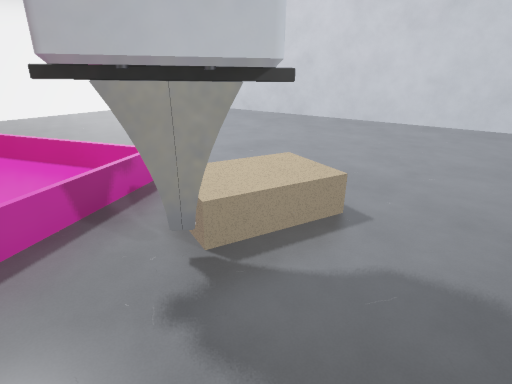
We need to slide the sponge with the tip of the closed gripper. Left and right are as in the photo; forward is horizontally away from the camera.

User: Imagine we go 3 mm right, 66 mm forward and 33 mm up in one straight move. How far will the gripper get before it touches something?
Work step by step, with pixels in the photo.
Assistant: Path of the gripper's tip: (183, 228) to (204, 140)
Height above the table: 16 mm to 49 mm
After 6 mm, a finger hits the sponge at (198, 197).
Answer: About 6 mm
